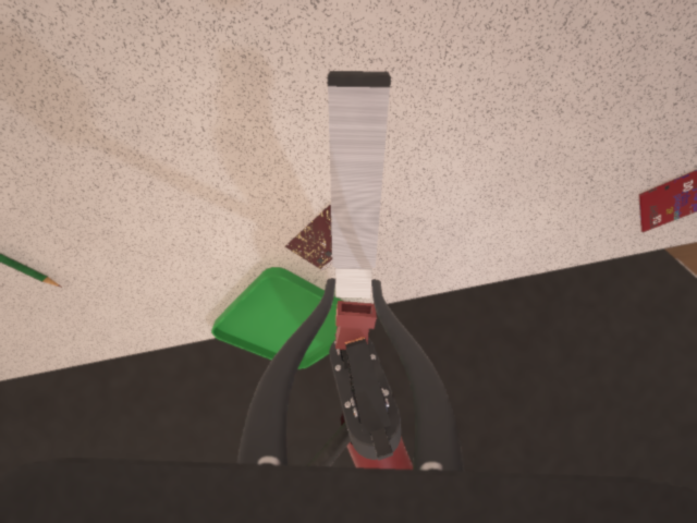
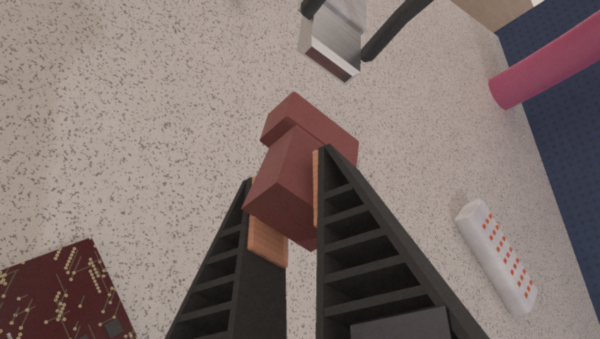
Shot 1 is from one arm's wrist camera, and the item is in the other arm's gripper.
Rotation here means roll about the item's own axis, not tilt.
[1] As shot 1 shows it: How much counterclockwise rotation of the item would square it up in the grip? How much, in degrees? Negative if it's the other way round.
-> 14.9
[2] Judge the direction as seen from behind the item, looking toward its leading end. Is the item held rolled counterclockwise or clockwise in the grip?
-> counterclockwise
